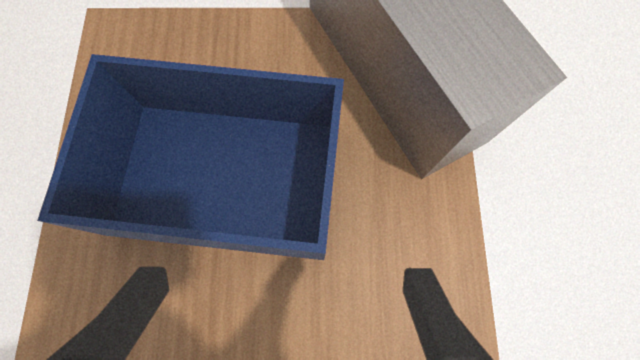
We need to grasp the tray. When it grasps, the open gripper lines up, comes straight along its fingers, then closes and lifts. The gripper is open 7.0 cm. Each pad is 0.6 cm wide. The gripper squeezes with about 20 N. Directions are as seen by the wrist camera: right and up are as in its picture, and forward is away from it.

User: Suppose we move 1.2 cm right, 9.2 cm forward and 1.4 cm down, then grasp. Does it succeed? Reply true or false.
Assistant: false

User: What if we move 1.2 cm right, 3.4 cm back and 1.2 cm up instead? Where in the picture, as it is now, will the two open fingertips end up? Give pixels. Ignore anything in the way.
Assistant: (158, 266) and (500, 268)

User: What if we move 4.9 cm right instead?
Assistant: (331, 279) and (566, 280)

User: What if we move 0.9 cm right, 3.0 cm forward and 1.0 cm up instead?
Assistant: (226, 231) and (409, 232)
